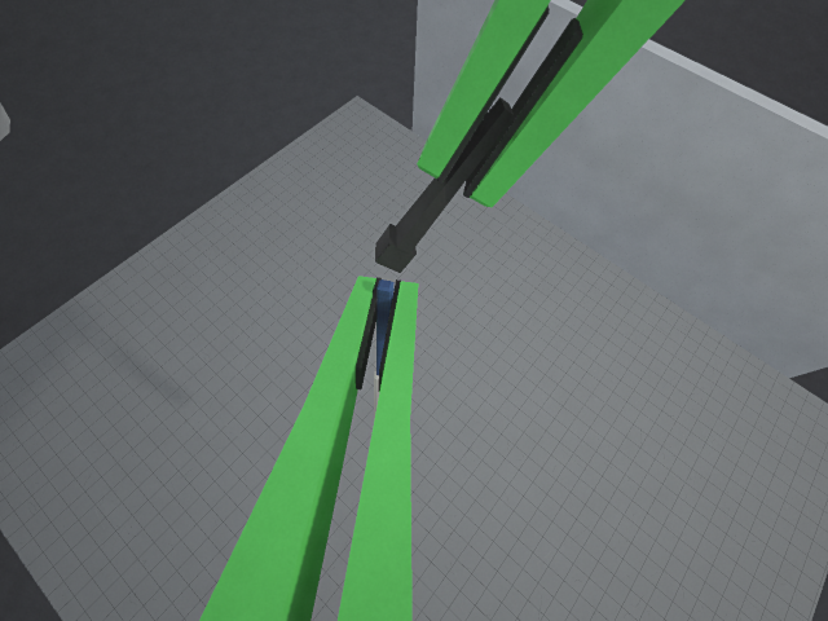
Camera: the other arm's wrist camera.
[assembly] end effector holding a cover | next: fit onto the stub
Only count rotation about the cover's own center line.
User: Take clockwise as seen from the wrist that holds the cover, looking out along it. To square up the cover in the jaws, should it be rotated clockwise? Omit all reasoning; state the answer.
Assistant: Yes
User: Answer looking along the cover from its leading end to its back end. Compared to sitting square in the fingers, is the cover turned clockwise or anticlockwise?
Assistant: Clockwise
